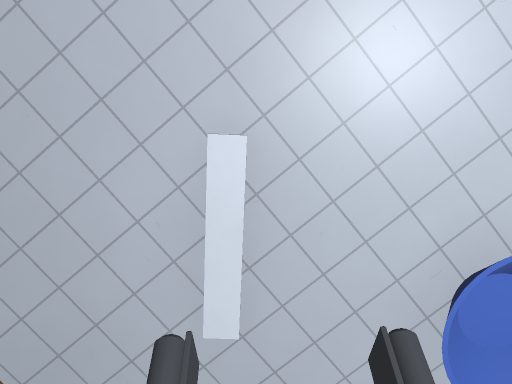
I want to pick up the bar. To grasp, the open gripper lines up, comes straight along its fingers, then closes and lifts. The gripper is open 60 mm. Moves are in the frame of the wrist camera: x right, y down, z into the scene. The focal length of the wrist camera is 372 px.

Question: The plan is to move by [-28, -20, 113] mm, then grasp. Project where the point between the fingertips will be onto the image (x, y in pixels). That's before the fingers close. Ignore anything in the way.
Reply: [228, 241]

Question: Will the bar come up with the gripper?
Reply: Yes.
